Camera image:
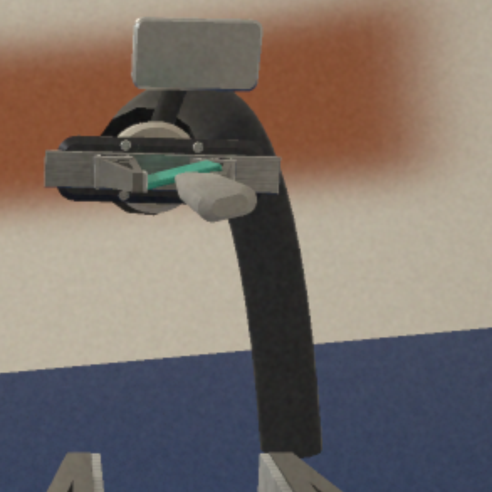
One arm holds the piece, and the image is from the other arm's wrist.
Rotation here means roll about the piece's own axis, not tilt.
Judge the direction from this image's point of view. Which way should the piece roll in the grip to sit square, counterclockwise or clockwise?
Clockwise

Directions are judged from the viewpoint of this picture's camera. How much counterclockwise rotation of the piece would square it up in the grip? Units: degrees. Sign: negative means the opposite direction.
-16

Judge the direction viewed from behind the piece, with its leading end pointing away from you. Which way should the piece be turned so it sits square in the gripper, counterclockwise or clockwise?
Counterclockwise
